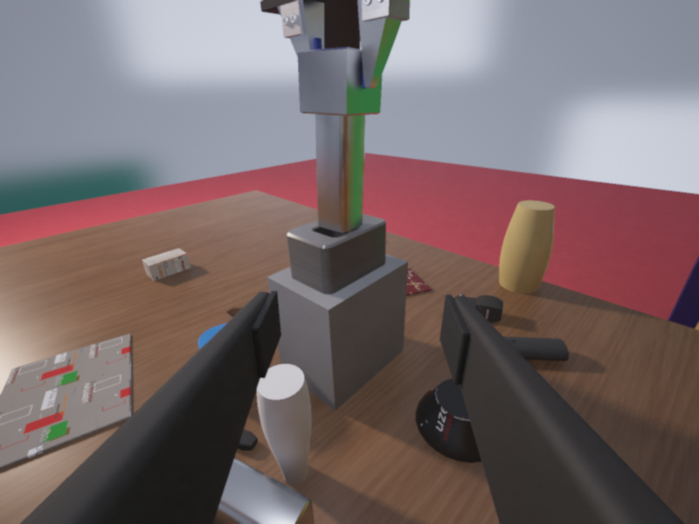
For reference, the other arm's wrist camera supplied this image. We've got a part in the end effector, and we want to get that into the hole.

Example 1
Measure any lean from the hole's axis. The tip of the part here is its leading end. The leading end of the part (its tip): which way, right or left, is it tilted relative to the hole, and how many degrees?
Left, 3°

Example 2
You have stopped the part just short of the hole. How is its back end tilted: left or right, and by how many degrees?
Right, 3°

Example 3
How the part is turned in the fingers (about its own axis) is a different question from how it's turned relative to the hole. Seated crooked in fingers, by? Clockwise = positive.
-6°

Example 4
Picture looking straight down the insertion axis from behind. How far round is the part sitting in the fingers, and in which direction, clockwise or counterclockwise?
6° counterclockwise

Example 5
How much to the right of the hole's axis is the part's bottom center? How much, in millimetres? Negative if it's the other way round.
3.5

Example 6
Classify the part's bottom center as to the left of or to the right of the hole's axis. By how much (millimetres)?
3.5 mm right
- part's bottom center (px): (340, 225)
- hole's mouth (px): (335, 228)
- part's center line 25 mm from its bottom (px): (340, 192)
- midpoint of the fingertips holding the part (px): (342, 89)
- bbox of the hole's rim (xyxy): [310, 220, 360, 238]
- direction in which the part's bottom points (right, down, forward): [-0.02, 0.90, 0.45]

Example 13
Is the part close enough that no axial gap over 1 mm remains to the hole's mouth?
yes
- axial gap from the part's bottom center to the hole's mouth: 0.8 mm
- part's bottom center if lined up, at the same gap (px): (335, 227)
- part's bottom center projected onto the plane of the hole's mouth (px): (340, 226)
